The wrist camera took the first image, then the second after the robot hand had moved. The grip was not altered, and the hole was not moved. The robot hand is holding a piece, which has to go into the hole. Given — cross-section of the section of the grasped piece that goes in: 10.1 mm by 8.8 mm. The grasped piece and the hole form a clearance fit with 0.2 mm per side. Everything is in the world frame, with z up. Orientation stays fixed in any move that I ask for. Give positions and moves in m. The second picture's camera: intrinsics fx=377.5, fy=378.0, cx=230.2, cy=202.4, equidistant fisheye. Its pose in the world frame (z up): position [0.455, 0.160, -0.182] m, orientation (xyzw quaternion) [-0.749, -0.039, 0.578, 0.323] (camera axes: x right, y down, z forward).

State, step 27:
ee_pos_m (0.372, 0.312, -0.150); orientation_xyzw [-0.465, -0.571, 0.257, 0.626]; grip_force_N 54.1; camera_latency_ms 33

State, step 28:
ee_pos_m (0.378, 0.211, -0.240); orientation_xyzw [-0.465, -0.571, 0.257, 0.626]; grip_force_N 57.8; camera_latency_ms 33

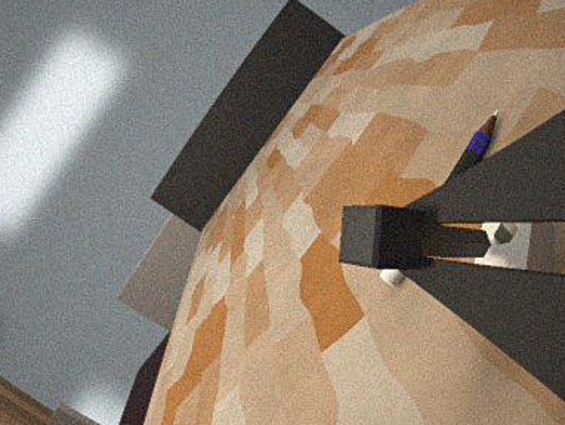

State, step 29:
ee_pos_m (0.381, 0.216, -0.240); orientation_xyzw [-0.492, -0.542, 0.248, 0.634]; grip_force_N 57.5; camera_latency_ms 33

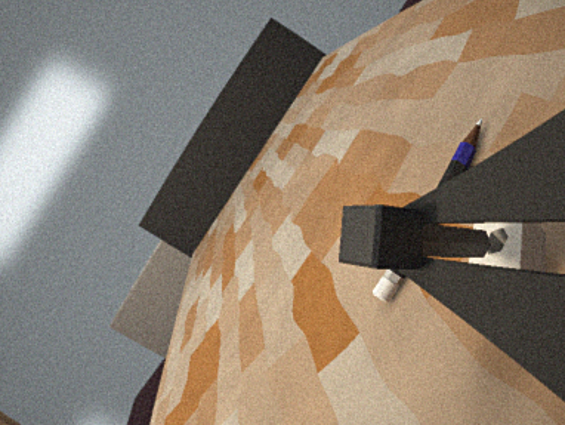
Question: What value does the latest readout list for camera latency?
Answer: 33 ms
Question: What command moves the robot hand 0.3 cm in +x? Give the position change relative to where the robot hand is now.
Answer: (0.003, 0.000, 0.000)
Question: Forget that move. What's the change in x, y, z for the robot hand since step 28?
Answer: (0.003, 0.005, 0.000)
